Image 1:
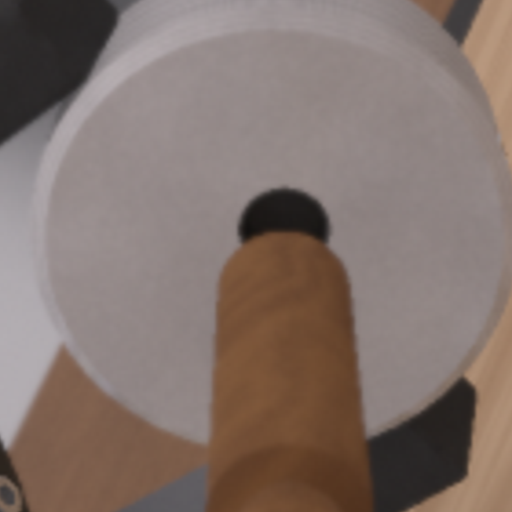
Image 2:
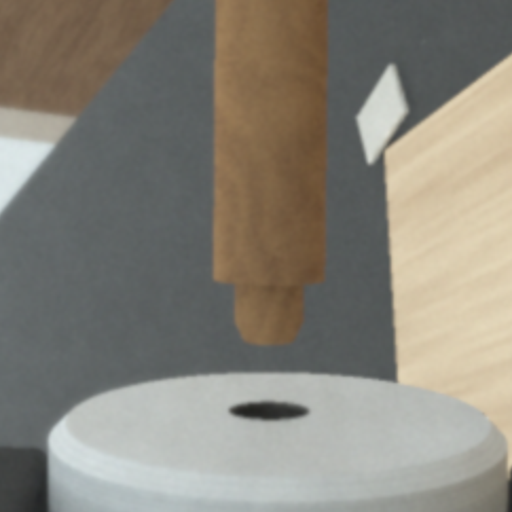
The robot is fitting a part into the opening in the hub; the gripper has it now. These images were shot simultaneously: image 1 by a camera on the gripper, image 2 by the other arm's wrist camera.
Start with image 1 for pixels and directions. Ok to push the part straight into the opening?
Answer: Yes. It's lined up and straight, so slide it straight in.
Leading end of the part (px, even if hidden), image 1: [283, 262]
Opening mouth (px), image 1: [284, 230]
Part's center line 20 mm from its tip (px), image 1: [286, 382]
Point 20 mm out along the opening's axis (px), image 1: [284, 340]
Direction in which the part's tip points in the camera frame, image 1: [0.02, -0.34, 0.94]
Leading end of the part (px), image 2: [268, 340]
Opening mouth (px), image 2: [269, 410]
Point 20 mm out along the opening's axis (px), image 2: [269, 190]
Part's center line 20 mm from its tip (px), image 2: [270, 119]
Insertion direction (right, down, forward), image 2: [0.00, 1.00, 0.05]
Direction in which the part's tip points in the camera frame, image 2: [-0.01, 1.00, 0.04]
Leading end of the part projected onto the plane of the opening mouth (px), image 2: [268, 410]
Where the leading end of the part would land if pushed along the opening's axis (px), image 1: [283, 230]
